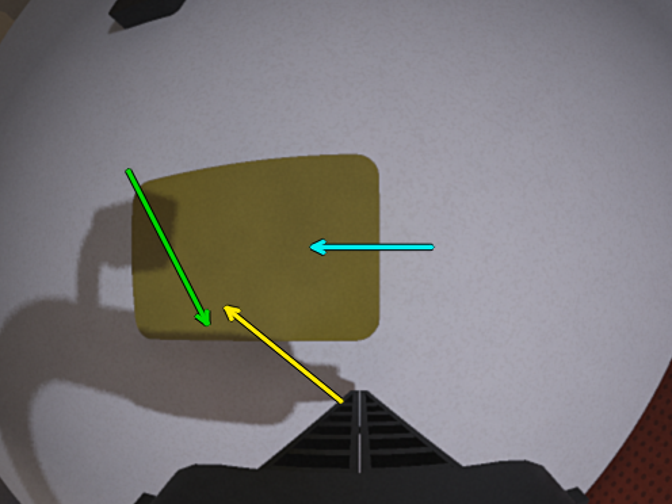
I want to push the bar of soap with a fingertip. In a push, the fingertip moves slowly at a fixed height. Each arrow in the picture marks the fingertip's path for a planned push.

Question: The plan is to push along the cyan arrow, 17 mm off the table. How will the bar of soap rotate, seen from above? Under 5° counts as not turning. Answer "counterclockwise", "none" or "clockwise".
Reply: none
